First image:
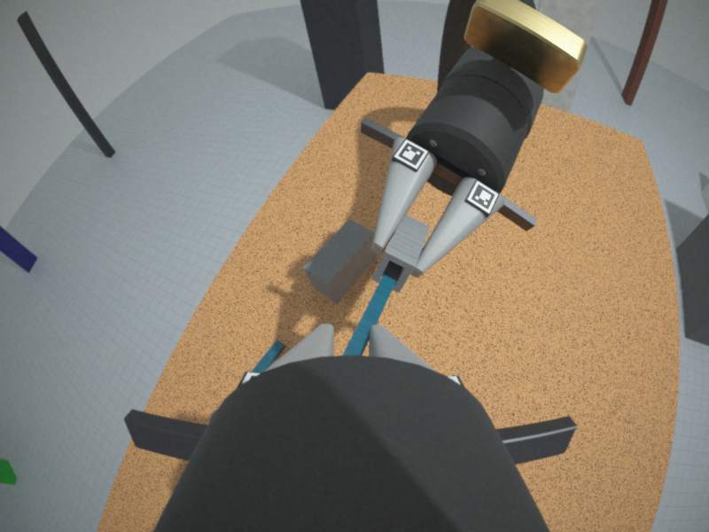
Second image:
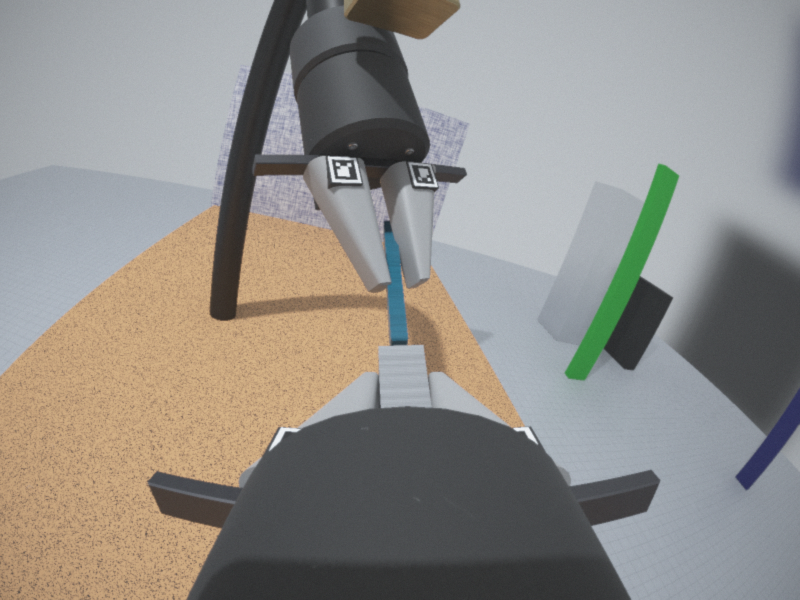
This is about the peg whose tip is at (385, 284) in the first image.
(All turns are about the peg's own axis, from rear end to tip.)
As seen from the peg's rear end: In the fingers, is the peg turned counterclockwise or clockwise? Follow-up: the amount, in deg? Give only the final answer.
15° clockwise

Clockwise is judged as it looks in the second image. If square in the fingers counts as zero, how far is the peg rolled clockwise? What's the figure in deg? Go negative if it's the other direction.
-15

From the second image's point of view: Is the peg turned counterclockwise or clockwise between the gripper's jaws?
counterclockwise

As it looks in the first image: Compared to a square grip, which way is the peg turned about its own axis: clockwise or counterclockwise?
clockwise
